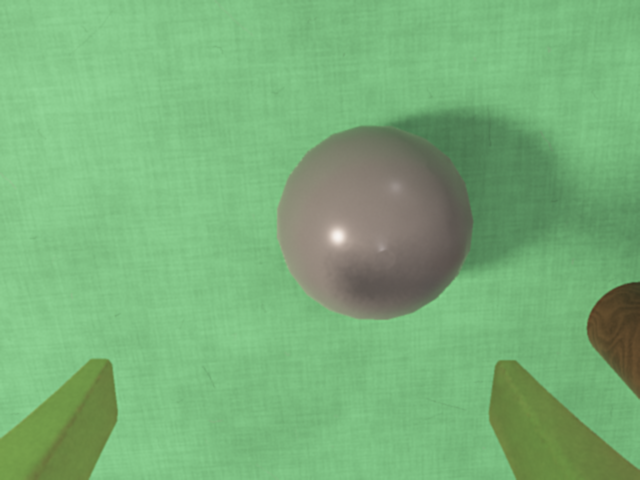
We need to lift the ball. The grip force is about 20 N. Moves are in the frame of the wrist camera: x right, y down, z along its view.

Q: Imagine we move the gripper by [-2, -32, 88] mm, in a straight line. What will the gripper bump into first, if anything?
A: The ball

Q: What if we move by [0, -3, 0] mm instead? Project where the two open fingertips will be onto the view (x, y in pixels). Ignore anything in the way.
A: [115, 375] and [491, 376]
